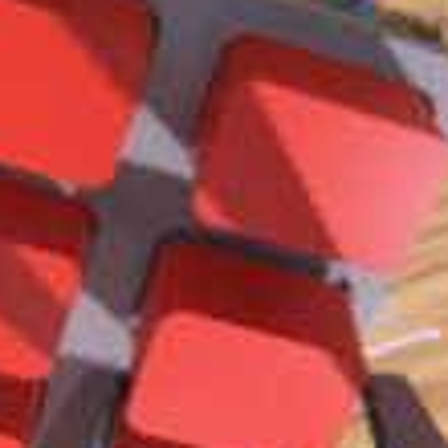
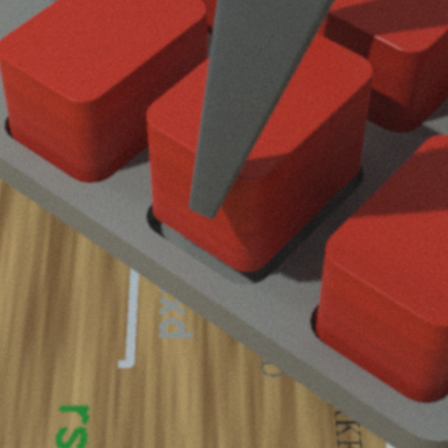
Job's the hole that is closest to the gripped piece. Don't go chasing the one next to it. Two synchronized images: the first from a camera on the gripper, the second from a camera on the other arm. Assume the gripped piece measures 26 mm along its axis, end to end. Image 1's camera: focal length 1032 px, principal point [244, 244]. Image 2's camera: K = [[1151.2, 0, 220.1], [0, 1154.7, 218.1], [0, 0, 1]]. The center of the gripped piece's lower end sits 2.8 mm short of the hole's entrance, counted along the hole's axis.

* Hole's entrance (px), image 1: [239, 311]
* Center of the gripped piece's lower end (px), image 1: [241, 318]
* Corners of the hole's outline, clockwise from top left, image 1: [162, 221], [361, 279], [309, 393], [120, 343]
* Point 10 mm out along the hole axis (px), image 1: [240, 338]
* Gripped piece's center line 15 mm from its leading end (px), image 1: [244, 360]
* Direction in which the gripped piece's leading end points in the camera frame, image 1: [-0.04, -0.47, 0.88]
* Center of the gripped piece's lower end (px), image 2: [258, 186]
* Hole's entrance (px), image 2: [257, 194]
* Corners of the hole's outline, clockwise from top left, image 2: [134, 218], [263, 106], [375, 170], [249, 294]
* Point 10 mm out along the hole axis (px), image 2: [258, 160]
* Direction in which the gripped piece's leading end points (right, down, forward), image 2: [0.00, 0.65, 0.76]
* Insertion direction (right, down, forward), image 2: [-0.01, 0.65, 0.76]
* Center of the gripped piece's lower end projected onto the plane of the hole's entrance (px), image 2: [257, 195]
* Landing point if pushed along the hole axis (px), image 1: [240, 310]
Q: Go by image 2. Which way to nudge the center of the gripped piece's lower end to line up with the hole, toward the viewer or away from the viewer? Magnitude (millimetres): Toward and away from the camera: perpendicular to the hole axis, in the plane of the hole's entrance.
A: Away, 0.3 mm
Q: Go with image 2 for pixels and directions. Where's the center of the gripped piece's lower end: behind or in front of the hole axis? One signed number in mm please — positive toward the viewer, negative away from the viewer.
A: +0.3
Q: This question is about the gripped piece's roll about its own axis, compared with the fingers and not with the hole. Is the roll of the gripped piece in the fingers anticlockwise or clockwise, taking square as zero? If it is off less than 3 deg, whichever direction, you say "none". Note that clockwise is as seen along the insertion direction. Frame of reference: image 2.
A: Clockwise
